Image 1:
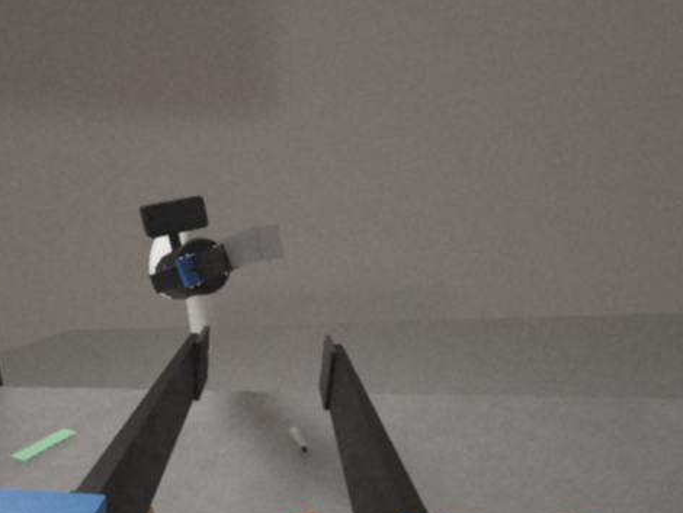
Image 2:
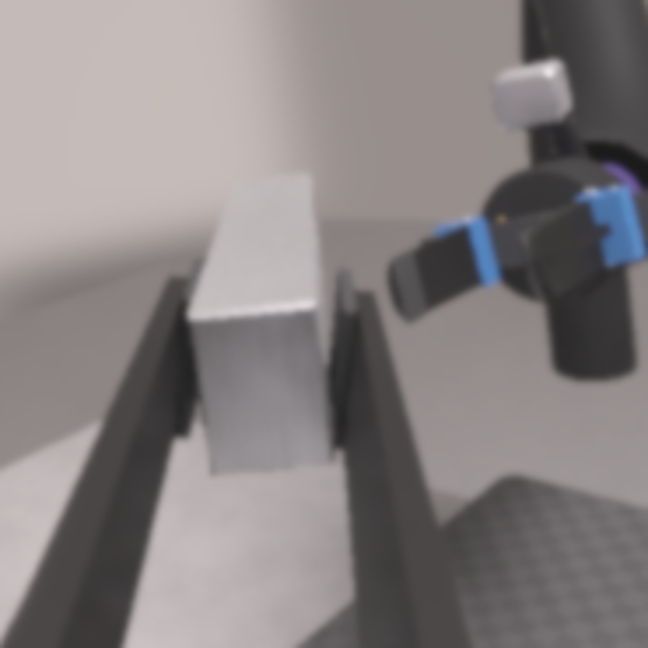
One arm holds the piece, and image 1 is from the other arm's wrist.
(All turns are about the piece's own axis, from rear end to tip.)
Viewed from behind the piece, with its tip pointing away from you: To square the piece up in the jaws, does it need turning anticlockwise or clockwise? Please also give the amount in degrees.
clockwise, 11 degrees

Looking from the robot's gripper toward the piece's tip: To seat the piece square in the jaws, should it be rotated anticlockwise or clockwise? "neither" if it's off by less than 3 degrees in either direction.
clockwise
